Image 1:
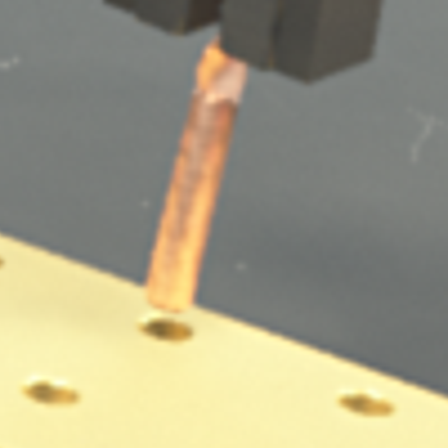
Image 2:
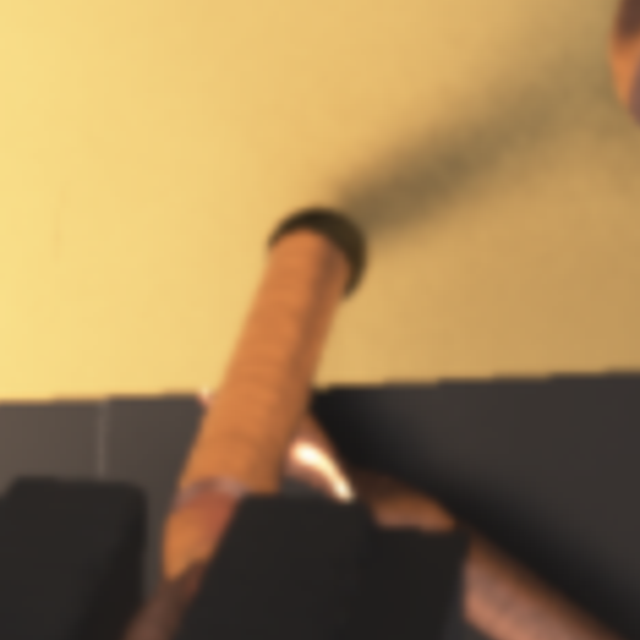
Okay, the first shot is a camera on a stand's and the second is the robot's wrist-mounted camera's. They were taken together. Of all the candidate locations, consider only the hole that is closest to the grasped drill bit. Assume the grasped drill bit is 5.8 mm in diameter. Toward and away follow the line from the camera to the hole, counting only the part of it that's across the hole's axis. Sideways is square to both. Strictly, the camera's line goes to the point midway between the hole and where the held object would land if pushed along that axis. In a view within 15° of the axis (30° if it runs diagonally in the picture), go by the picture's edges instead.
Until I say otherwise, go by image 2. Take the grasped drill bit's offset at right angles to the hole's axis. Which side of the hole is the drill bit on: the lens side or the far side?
the lens side
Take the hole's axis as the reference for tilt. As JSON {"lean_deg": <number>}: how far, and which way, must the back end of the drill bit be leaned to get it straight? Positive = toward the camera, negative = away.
{"lean_deg": 6}
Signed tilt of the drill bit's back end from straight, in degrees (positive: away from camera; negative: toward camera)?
+6°
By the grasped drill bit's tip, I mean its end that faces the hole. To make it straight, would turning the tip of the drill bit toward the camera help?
No
